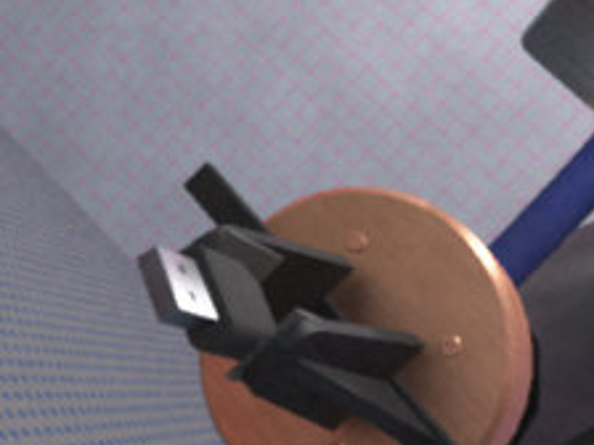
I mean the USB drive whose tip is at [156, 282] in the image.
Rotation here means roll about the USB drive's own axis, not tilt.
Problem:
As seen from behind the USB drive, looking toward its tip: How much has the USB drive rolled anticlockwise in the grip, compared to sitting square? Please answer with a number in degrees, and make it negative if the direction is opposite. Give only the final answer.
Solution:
15
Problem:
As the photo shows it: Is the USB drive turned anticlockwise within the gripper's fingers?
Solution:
no
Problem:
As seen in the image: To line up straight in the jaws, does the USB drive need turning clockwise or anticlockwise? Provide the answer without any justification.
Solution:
anticlockwise
